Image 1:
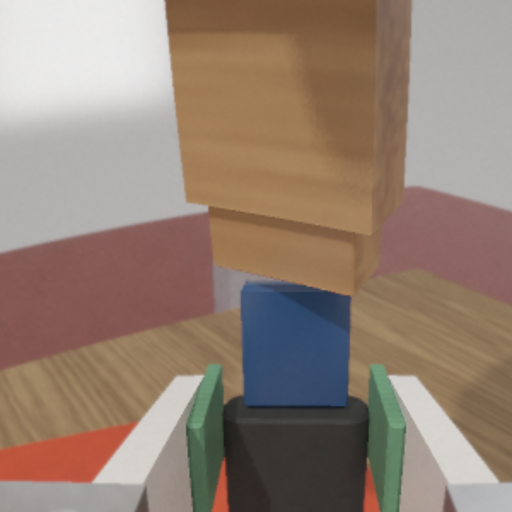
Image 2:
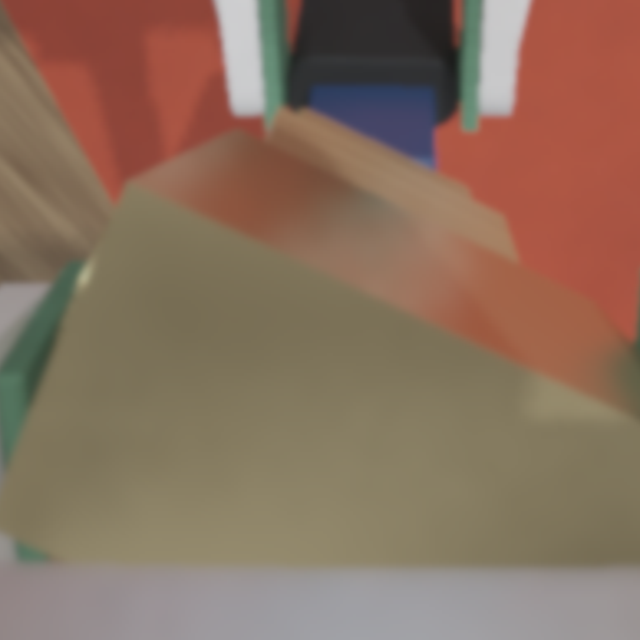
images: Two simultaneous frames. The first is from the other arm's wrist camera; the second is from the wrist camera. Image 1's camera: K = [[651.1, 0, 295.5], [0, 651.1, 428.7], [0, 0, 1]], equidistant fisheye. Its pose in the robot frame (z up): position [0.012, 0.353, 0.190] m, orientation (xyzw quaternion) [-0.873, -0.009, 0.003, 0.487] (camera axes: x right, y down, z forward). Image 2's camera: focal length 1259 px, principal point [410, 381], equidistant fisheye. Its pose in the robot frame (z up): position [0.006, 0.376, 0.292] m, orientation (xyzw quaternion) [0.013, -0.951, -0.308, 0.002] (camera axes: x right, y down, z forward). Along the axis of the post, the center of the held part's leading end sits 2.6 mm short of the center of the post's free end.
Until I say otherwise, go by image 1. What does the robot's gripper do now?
Swing the held part's back end 18° away from the camera, pivoting on its leading end. Roll it 26° counterclockwise, as seen from its back end. Then slide it straight on.
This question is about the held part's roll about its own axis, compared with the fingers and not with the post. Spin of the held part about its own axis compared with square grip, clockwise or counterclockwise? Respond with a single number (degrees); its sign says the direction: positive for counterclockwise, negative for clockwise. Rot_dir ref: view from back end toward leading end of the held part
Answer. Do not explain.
-26
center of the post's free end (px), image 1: [295, 282]
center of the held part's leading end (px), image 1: [295, 265]
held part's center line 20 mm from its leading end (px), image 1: [291, 131]
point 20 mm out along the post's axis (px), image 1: [295, 144]
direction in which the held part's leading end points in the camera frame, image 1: [0.03, 0.73, 0.69]
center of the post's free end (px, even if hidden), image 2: [368, 175]
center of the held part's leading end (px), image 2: [368, 184]
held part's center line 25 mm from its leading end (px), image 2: [367, 252]
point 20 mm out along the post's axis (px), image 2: [363, 277]
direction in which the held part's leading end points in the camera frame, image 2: [-0.03, -0.41, 0.91]
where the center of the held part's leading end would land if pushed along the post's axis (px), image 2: [368, 171]
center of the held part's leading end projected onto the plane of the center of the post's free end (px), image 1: [295, 283]
